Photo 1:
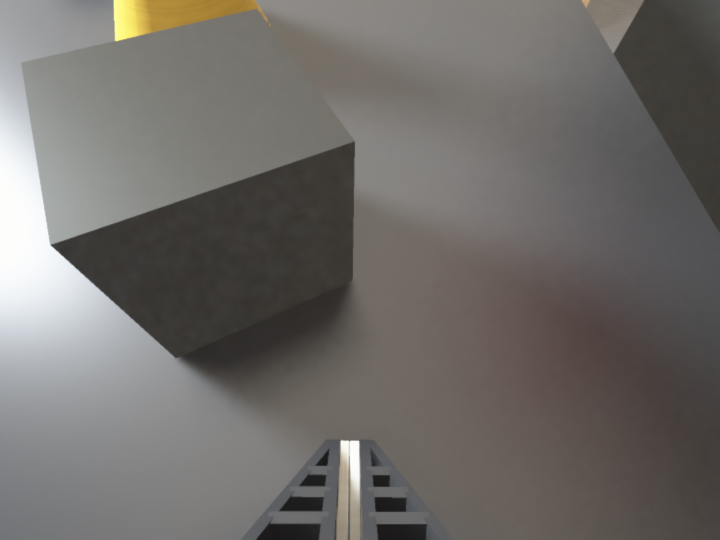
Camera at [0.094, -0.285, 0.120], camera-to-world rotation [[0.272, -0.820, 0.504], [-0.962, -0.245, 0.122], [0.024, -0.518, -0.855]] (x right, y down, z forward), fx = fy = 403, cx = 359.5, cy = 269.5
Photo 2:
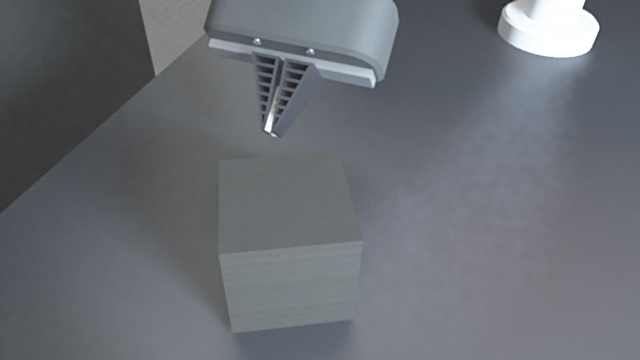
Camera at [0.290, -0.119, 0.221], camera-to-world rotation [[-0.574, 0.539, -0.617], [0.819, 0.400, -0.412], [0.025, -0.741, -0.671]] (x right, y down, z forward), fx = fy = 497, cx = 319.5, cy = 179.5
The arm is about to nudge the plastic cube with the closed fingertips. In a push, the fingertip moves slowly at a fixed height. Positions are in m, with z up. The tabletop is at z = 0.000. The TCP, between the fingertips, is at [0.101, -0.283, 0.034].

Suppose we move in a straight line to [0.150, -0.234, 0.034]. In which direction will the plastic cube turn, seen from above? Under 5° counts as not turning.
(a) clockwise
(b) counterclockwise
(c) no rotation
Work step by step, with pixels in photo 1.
The push goes from [349, 473] to [226, 221].
In photo 1, it goes mostly up.
The center of mass is at [214, 190]. Projected to the push's height, it's at [211, 181].
The push's line passes through the center of mass.
Pushing up, through the center of mass, slides it with almost no turn.
Answer: c
